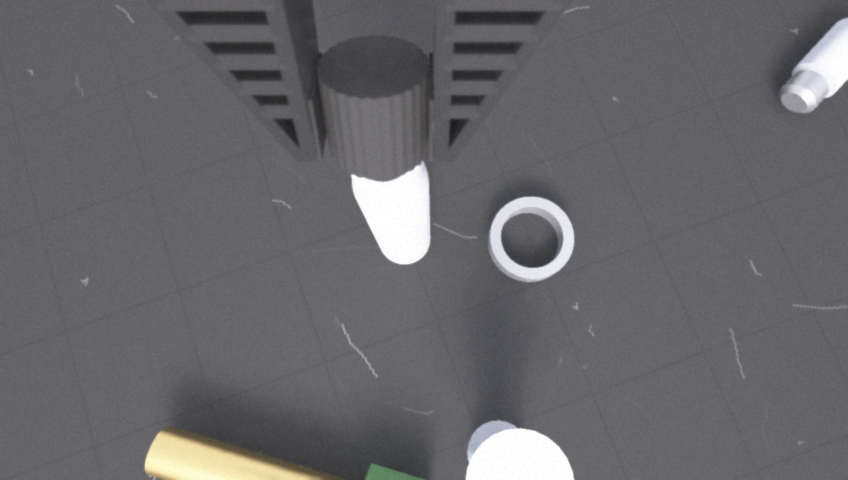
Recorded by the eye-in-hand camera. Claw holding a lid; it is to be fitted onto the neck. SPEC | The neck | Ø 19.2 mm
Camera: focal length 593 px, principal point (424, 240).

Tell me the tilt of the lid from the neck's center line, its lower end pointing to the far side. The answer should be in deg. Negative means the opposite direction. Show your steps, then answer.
If it were straight, the lid would be seen about 20° from end-on
It's seen about 50° from end-on
Its top leans 50 - 20 = 30° to the far side, so its lower end points to the near side
So: -30
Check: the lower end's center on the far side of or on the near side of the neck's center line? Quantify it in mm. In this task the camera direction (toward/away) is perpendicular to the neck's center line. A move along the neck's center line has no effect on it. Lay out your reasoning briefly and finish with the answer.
Lower end at (379, 145), neck at (383, 152)
Gap along the axis ≈ 8.3 mm
Pushed straight on, it lands at (382, 157)
Its miss has a component of 5.1 px to the near side
Scale that way ≈ 3.82 px/mm
Offset = 5.1 / 3.82 = 1.3 mm
So: 1.3 mm to the near side
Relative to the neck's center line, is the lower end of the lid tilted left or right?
left
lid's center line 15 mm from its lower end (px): (375, 92)
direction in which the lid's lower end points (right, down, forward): [0.00, 0.65, 0.76]
